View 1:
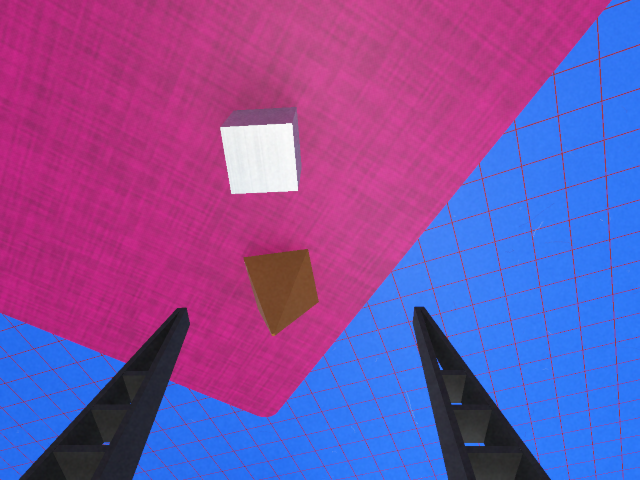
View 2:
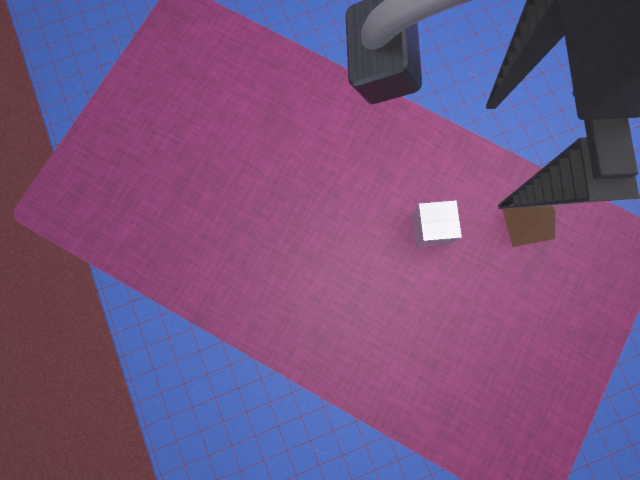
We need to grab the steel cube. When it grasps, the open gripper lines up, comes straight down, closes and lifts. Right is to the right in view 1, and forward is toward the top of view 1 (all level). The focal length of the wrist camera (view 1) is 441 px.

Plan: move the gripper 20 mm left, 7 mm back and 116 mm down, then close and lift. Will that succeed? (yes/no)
no

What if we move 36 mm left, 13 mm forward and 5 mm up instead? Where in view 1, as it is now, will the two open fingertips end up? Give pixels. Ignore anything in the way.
(58, 289) and (299, 288)

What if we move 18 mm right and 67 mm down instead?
(268, 221) and (427, 220)

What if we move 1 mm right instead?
(193, 316) and (418, 314)

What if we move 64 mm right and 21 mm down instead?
(380, 280) and (583, 279)

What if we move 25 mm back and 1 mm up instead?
(198, 373) and (406, 373)

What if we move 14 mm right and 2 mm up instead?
(231, 321) and (460, 320)

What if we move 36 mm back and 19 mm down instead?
(214, 358) and (395, 357)
